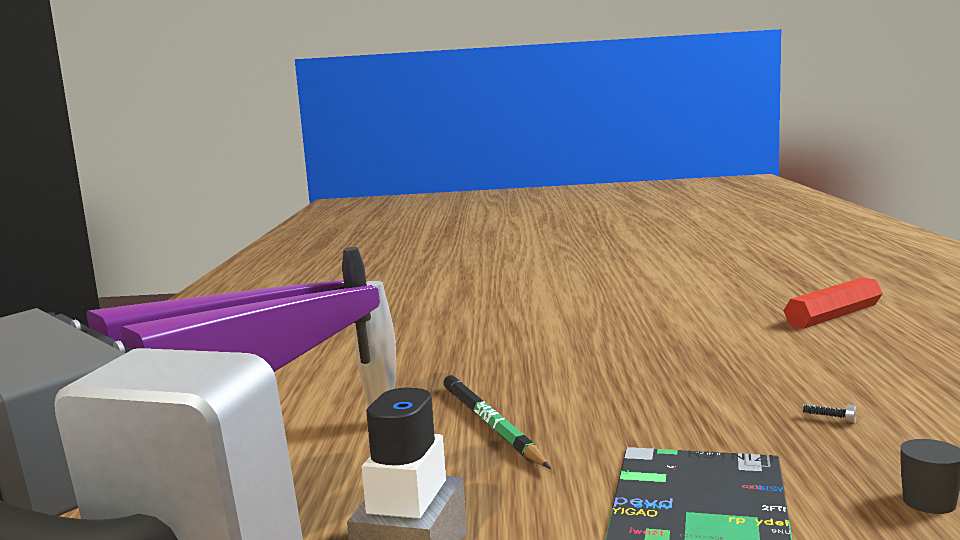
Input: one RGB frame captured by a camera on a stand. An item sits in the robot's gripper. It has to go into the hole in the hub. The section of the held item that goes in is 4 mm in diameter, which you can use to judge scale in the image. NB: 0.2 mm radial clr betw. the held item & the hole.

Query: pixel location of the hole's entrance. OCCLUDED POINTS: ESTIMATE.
(402, 405)
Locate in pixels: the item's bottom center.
(365, 362)
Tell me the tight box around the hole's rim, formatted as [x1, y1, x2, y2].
[397, 403, 408, 407]
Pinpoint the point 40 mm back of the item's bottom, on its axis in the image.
(352, 264)
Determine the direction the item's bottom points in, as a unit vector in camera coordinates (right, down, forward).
[0.09, 0.96, 0.28]
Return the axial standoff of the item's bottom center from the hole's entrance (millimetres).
12 mm
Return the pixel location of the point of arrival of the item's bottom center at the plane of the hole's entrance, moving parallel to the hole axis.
(368, 390)
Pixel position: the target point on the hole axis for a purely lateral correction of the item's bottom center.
(400, 376)
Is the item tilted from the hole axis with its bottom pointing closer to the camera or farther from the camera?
farther
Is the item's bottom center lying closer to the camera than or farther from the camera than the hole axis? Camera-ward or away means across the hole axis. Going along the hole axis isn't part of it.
farther
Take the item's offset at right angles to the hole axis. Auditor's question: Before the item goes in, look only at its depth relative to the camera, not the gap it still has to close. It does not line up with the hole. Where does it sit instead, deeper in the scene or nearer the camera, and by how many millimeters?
Deeper in the scene, 20 mm
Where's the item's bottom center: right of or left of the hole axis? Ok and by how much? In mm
left, 13 mm
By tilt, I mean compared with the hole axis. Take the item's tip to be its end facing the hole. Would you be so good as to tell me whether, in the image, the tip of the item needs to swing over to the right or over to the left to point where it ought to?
It needs to swing 2° over to the left.
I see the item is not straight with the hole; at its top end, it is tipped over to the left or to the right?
It is tipped to the left.
